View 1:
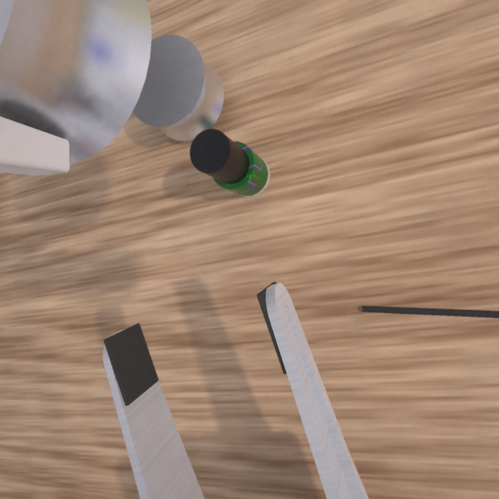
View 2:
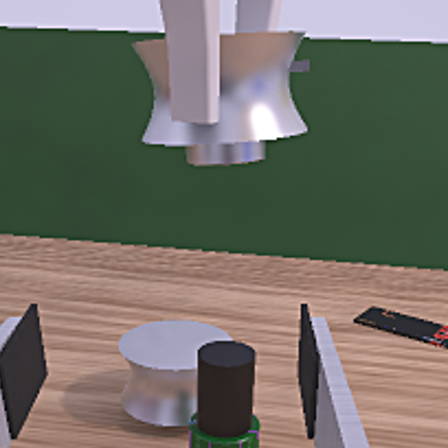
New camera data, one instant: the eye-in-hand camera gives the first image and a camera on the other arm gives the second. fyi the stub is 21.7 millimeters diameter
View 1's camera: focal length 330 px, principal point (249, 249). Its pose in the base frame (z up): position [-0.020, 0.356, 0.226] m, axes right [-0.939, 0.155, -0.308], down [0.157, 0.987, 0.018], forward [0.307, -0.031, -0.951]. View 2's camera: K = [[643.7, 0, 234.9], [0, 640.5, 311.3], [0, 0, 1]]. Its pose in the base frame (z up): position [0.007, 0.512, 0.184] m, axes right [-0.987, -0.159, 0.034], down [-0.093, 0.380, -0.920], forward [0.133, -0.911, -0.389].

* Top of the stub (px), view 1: (209, 151)
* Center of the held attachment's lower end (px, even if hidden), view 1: (95, 74)
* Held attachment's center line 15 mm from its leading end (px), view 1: (45, 46)
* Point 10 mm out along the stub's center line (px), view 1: (200, 145)
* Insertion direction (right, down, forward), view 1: [0.31, -0.02, 0.95]
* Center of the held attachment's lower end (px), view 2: (226, 159)
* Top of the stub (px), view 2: (226, 353)
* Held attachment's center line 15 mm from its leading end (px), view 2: (223, 112)
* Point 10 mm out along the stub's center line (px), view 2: (227, 328)
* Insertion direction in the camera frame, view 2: [-0.03, 0.92, 0.39]
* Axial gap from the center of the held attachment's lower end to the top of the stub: 70.4 mm
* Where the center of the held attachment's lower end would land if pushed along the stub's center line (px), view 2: (220, 347)
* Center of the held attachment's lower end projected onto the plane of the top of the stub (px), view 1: (202, 144)
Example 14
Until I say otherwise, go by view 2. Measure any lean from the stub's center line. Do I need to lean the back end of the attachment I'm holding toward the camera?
Yes.
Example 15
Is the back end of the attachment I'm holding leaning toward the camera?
No.
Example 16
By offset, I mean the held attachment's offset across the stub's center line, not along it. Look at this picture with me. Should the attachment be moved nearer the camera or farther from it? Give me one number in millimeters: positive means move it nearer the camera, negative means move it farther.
+4.8 mm
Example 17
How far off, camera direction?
4.8 mm too far from the camera.
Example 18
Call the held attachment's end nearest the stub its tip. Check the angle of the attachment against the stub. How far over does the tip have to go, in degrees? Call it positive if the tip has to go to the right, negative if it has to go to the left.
-6°
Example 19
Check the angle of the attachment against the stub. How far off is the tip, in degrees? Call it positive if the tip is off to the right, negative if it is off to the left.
+6°
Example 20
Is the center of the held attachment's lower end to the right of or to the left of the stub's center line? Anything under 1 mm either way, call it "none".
Left
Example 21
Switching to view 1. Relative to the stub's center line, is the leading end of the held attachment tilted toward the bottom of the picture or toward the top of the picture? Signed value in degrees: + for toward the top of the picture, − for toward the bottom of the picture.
0
